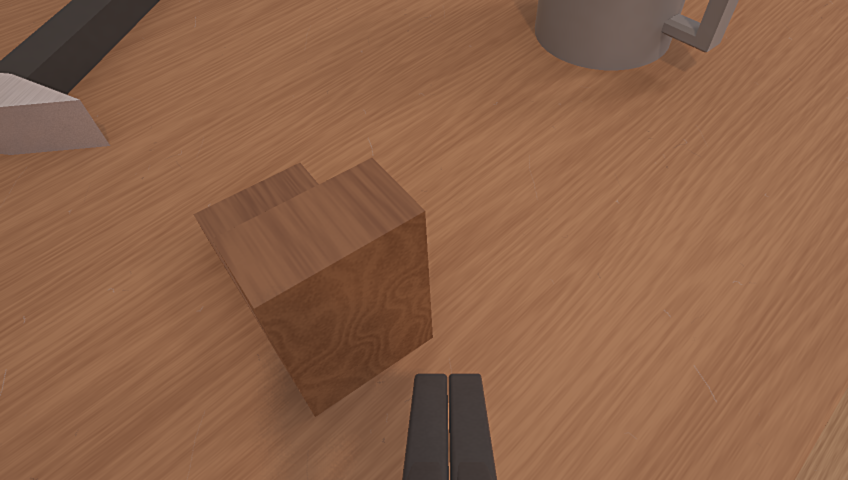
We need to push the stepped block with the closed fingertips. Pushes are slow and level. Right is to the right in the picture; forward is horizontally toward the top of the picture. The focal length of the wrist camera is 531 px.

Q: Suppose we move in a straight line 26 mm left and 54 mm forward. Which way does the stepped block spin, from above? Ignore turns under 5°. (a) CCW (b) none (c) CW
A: a
